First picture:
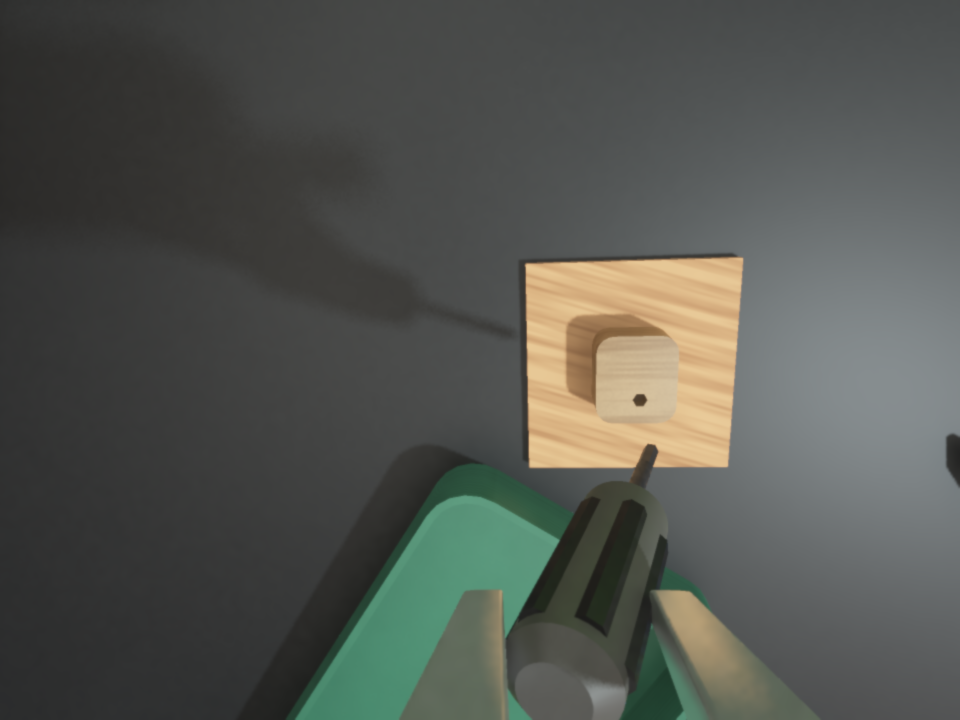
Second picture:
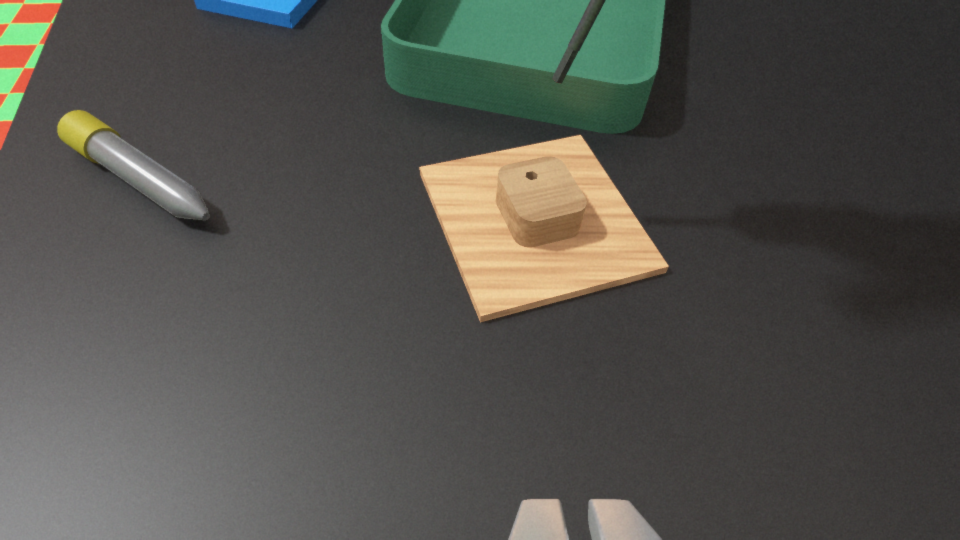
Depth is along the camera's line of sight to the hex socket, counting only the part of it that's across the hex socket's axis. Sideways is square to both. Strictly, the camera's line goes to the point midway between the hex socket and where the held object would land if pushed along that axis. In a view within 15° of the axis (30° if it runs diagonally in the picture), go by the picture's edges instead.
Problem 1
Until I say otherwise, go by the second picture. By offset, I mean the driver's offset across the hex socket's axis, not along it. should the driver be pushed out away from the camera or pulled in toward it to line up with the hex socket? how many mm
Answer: pulled in toward the camera, 1.8 mm
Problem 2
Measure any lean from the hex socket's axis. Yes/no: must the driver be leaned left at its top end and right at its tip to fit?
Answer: yes
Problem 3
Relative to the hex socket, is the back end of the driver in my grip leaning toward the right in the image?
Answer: Yes
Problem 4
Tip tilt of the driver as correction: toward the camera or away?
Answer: As correction, the tip should be tilted 9° away from the camera.
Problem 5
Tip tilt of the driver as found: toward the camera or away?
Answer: As found, the tip is tilted 9° toward the camera.
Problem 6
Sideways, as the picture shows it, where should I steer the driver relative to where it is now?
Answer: Further left
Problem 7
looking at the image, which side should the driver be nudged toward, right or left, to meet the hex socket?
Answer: left
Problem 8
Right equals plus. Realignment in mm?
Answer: -2.9 mm
